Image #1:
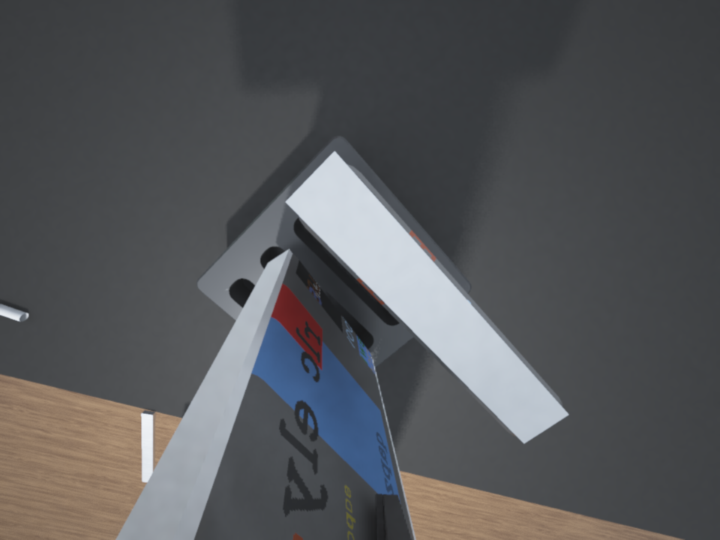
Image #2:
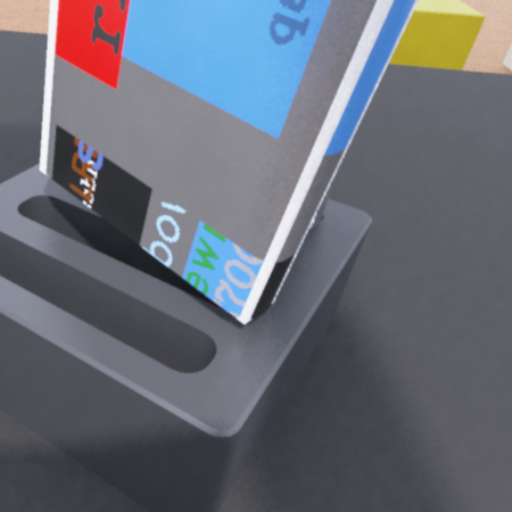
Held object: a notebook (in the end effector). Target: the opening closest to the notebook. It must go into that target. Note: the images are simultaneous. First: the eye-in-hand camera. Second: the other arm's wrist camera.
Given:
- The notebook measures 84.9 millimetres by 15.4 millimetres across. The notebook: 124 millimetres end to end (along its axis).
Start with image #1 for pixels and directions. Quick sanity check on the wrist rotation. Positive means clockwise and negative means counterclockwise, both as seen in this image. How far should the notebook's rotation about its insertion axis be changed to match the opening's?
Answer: -11°

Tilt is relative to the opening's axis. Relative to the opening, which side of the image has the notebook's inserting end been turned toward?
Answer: Left

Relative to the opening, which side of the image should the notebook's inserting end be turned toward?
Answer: Right

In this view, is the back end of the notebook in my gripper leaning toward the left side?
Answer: No

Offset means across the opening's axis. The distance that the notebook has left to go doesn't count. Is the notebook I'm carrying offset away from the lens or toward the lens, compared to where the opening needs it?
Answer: It's offset away from the lens.

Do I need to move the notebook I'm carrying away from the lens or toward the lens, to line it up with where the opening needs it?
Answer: I need to move it toward the lens.

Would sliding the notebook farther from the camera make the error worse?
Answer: Yes

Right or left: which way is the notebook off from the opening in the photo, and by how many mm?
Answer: Right, 5 mm

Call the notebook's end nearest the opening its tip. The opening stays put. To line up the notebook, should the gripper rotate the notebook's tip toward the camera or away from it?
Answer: Rotate the tip 3° away from the camera.

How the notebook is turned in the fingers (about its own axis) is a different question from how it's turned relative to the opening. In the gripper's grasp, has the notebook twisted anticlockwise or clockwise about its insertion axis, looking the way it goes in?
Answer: Anticlockwise

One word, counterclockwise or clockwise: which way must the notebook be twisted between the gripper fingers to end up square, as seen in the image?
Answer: clockwise
